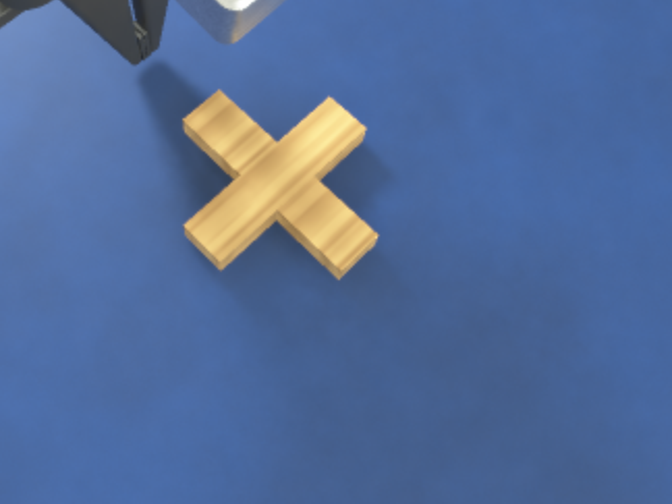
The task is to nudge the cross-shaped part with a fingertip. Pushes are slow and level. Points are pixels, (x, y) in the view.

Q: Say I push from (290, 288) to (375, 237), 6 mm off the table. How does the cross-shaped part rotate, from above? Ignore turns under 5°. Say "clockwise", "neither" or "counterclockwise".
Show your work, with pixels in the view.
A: In the view, it goes mostly right.
The center of mass is at (276, 181).
The push's line passes below the center of mass.
Pushing right, below the center of mass, turns it counterclockwise.
Answer: counterclockwise
